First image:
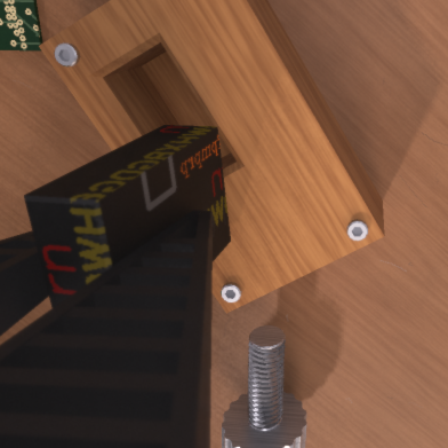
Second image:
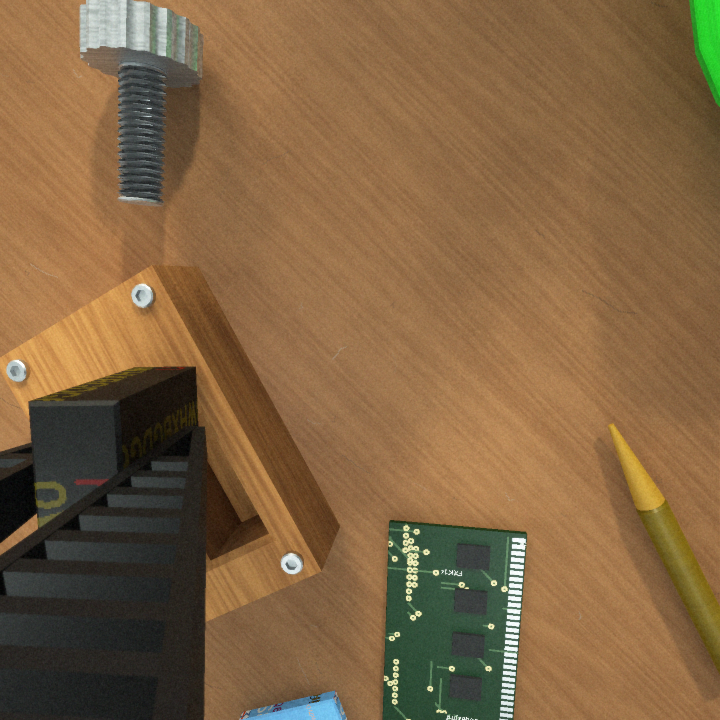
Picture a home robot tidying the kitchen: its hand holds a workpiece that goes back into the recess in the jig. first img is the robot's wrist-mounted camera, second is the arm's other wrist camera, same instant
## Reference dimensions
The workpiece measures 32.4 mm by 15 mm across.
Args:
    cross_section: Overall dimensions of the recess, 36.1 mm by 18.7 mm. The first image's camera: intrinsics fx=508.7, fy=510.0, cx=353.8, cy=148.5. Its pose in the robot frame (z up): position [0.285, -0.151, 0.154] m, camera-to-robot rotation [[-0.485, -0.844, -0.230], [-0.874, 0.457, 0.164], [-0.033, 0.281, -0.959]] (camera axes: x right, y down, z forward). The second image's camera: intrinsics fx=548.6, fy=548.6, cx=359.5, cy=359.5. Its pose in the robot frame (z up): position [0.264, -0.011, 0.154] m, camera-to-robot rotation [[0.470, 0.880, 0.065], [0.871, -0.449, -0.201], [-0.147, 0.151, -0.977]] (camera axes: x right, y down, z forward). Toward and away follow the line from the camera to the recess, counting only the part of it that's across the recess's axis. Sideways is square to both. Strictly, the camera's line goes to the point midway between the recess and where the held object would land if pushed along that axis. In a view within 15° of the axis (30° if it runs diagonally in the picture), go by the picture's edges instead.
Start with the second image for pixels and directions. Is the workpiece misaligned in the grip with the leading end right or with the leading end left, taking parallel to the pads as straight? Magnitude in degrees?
left, 6°
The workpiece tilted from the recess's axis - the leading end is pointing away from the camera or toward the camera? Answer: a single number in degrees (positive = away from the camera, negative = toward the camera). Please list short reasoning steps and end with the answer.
If it were straight, the workpiece would be seen about 32° from end-on
It's seen about 22° from end-on
Its tail end leans 32 - 22 = 10° toward the camera, so its leading end points away from the camera
Answer: 10
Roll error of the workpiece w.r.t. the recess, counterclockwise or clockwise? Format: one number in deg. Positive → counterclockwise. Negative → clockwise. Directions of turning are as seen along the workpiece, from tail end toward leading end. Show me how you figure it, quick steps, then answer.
Across its leading end, its midline runs from [166, 369] to [172, 489]
Matched to the recess, that would run from [137, 376] to [200, 482]
So it's rolled about 28° clockwise
Answer: -28
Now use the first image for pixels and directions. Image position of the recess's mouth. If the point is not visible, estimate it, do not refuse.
[168, 122]
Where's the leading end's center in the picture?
[199, 183]
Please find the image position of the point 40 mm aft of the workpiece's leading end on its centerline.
[101, 261]
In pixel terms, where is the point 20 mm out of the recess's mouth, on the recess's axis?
[134, 142]
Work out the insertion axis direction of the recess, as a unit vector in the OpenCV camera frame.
[0.03, -0.28, 0.96]
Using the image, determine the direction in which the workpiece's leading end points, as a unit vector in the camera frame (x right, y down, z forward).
[0.20, -0.32, 0.93]
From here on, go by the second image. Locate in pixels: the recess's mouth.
[203, 490]
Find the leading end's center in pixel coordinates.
[169, 430]
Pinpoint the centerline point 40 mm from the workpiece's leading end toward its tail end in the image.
[96, 483]
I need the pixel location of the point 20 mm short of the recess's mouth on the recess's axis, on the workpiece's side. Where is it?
[164, 525]
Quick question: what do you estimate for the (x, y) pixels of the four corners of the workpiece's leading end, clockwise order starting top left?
[139, 369], [193, 368], [199, 489], [145, 489]
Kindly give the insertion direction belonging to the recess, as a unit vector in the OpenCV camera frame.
[0.15, -0.15, 0.98]
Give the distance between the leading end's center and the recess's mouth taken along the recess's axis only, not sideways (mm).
1.9 mm
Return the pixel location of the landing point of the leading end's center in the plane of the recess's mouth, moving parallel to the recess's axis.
[173, 428]
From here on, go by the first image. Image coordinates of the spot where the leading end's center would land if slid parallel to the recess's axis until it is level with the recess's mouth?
[202, 181]
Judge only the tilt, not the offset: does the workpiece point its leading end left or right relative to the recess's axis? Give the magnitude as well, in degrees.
right, 9°
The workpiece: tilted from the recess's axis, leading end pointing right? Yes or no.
yes
